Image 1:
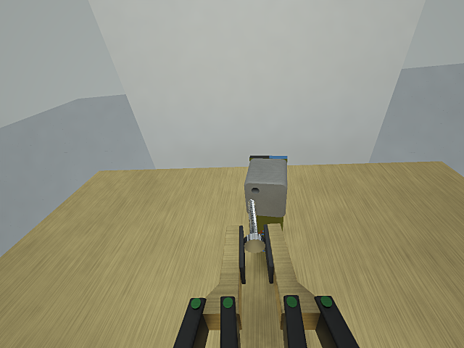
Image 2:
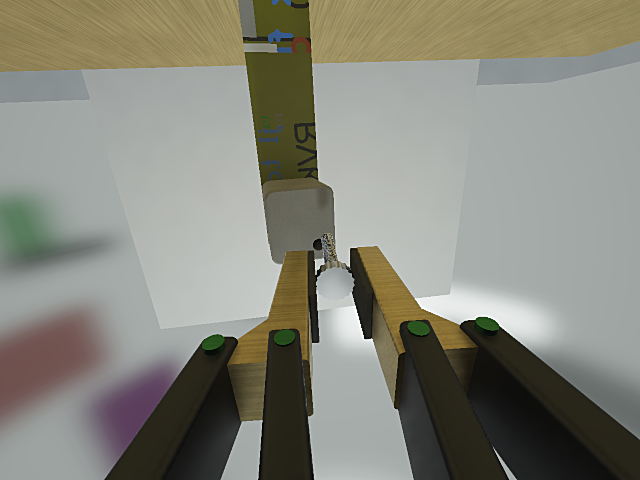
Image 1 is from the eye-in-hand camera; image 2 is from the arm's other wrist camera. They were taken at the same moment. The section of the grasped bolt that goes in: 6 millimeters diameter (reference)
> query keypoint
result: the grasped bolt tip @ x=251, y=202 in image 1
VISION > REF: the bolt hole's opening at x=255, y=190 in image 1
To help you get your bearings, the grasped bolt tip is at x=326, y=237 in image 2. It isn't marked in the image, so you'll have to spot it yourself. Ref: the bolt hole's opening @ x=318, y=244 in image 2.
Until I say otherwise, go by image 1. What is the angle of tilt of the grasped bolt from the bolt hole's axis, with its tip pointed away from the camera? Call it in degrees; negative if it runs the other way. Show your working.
If it were straight, the grasped bolt would be seen about 45° from end-on
It's seen about 41° from end-on
Its tail end leans 45 - 41 = 4° closer to the camera, so its tip points farther from the camera
Final answer: 4
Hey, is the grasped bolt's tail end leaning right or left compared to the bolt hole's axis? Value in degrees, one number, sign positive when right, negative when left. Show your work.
Tip at x=251, y=202
30 mm back along its center line: x=253, y=229
If it were straight, that would be at x=245, y=231
The difference has a component of 7.3 px right
At about 1.41 px/mm, that's 7.3 / 1.41 = 5.2 mm
Its tail end leans asin(5.2 / 30) = 10° that way, so its tip points left
Final answer: 10
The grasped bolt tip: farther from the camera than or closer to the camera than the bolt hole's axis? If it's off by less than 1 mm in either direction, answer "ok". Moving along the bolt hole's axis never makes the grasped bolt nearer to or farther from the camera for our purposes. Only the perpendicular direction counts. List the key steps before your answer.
Image 1: tip at x=251, y=202, bolt hole at x=255, y=190
Image 2: tip at x=326, y=237, bolt hole at x=318, y=244
Let g be the gap along the axis, d the offset away from image 1's camera, and s the offset to the right in image 1
s ≈ -1.6 mm
In image 1 it looks 10.1 mm out along the axis: 0.66 g + 0.75 d + 0.01 s = 10.1
In image 2 it looks -0.6 mm out along the axis: 0.4 g - 0.72 d - 0.57 s = -0.6
Solving: g = 7.9 mm, d = 6.5 mm
Final answer: Farther
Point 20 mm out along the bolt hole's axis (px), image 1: x=252, y=207
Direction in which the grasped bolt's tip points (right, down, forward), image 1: [0.03, -0.54, 0.84]
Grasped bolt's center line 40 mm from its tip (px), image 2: x=334, y=278
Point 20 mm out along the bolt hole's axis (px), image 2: x=328, y=258
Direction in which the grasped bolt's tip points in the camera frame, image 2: [-0.05, -0.39, 0.92]
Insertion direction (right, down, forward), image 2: [-0.23, -0.32, 0.92]
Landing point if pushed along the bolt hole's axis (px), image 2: x=323, y=233
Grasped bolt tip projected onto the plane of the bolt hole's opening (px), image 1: x=252, y=195
